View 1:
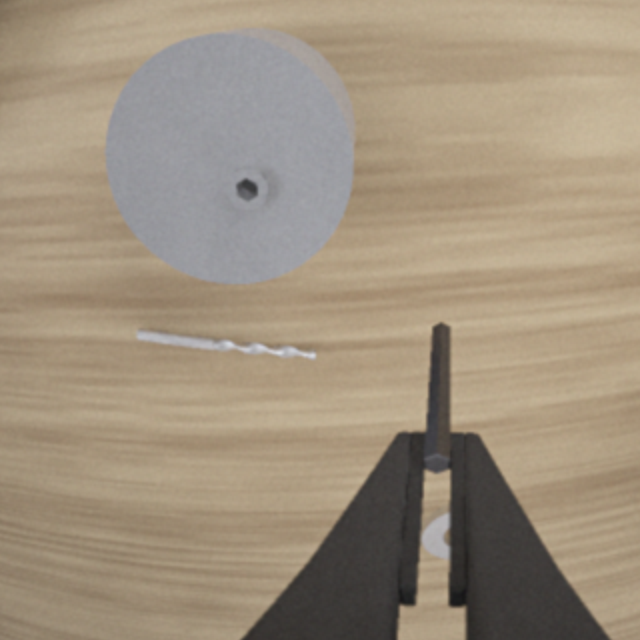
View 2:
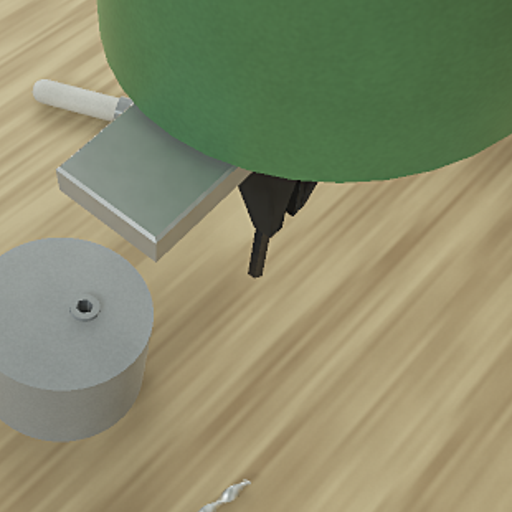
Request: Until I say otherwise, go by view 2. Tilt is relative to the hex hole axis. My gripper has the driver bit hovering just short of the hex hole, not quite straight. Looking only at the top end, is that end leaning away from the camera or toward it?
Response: Toward the camera.
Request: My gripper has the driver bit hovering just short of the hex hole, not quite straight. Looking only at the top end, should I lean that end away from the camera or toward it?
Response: Away from the camera.
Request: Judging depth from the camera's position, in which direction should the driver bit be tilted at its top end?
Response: Away from the camera's position
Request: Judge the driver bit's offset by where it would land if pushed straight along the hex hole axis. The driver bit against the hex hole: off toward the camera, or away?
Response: away
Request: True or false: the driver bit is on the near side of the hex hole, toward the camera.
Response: False
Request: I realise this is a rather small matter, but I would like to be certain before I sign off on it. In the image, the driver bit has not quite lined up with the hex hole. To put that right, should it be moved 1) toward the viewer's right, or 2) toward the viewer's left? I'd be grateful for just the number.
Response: 2
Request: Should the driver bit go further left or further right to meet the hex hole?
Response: left
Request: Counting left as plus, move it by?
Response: 41 mm
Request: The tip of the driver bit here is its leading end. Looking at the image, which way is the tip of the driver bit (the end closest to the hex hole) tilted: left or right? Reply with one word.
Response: right
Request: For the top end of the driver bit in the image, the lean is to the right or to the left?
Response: left
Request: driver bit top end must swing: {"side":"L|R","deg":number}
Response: {"side":"R","deg":5}
